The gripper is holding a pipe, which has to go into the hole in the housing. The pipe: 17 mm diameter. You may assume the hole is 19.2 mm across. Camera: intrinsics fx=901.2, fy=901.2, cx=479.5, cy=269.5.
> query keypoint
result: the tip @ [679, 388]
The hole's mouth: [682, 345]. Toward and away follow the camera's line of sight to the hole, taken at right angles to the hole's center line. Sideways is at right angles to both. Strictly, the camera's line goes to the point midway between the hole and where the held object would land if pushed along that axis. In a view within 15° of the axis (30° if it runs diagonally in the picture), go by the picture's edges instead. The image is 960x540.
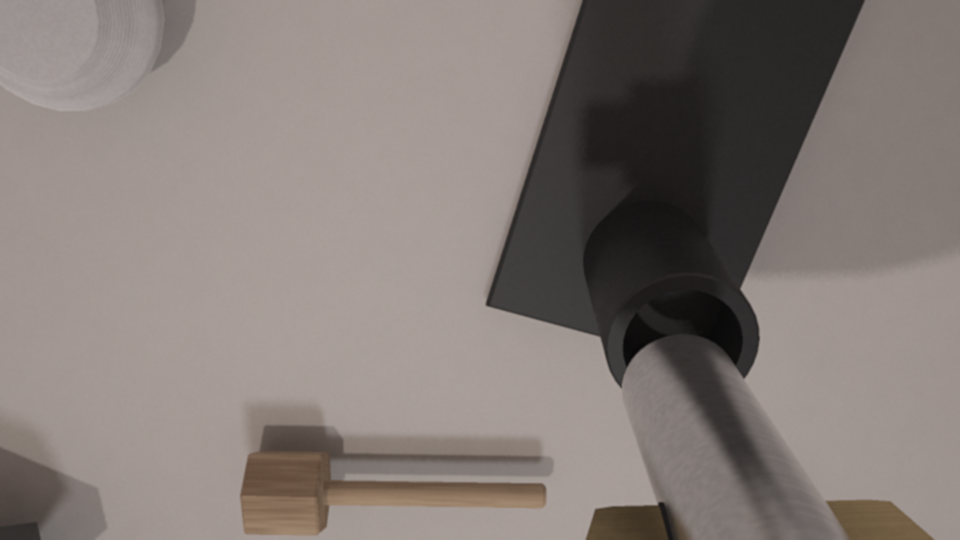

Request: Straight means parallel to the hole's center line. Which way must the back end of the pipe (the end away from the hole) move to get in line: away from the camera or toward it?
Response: Away from the camera
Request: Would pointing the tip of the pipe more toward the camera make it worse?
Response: No
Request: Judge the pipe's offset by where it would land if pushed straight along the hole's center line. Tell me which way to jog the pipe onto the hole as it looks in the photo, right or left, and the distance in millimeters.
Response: Right, 3 millimeters
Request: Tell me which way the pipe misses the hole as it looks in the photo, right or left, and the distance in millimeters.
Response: Left, 3 millimeters
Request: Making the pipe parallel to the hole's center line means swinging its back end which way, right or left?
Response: left
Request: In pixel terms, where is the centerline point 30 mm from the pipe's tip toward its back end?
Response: [732, 496]
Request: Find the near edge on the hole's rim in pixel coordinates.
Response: [661, 294]
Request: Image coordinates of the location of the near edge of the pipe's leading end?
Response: [658, 339]
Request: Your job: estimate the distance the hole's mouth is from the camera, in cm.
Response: 14.8 cm
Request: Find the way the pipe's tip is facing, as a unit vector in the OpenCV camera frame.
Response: [0.01, -0.29, 0.96]
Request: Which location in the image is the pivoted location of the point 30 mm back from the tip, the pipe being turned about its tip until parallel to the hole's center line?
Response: [729, 514]
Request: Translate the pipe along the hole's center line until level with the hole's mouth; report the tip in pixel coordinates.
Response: [664, 351]
